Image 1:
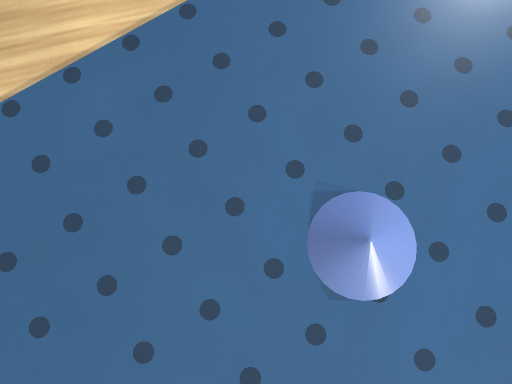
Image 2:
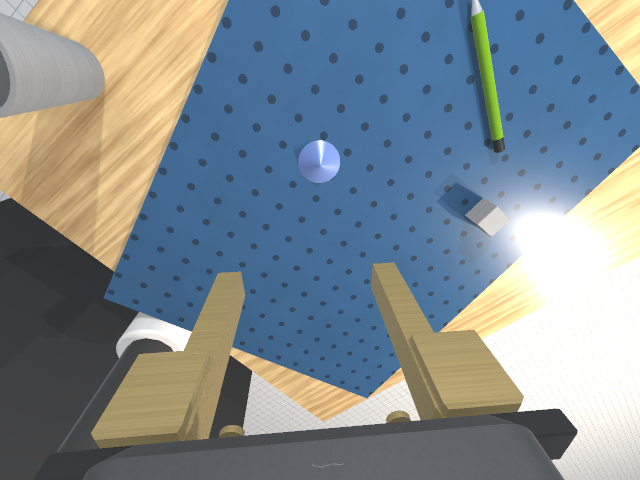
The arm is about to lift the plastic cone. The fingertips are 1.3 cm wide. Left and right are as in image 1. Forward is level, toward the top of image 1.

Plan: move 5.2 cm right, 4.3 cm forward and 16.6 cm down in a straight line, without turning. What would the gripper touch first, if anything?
Nothing
